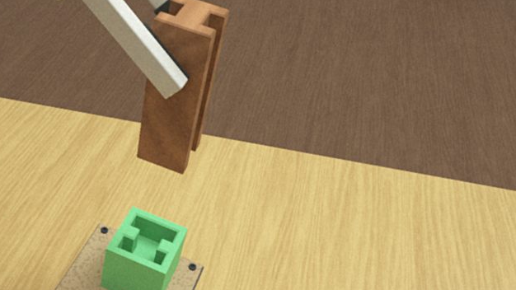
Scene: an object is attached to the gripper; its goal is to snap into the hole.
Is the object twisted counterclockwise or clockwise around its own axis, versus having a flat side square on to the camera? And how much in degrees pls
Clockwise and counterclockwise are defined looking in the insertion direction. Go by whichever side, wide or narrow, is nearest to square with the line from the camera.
15° clockwise

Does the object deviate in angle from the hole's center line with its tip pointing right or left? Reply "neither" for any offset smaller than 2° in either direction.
neither

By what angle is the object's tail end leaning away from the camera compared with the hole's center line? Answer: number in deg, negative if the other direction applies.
-2

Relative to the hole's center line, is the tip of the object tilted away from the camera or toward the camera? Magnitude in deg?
2° away
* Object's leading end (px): (168, 151)
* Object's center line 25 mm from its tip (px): (175, 113)
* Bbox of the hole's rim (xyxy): [119, 215, 176, 263]
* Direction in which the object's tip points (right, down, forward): [-0.15, 0.73, 0.67]
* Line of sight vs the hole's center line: 39°
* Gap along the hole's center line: 69 mm
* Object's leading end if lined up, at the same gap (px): (166, 151)
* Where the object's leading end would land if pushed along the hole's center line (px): (149, 238)
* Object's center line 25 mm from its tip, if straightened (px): (176, 113)
